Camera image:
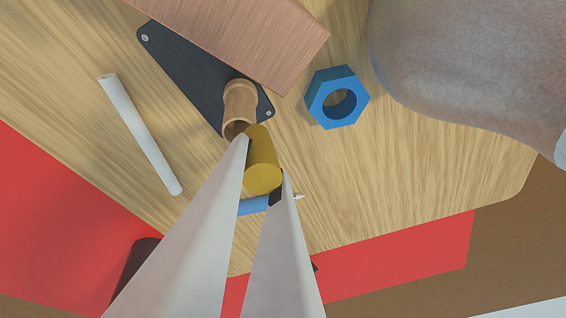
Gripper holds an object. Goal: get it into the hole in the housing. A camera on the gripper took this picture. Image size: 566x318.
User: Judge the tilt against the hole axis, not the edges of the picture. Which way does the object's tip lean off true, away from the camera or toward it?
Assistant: Away
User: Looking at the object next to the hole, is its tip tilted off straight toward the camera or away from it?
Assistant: Its tip is tilted off away from the camera.
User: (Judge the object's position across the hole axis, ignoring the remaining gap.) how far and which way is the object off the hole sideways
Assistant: 9.8 mm right
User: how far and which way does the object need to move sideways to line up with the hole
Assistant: 9.8 mm left
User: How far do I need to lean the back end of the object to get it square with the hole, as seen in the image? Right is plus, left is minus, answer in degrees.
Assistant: -2°
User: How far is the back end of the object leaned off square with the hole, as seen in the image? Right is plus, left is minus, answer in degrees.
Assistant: 2°
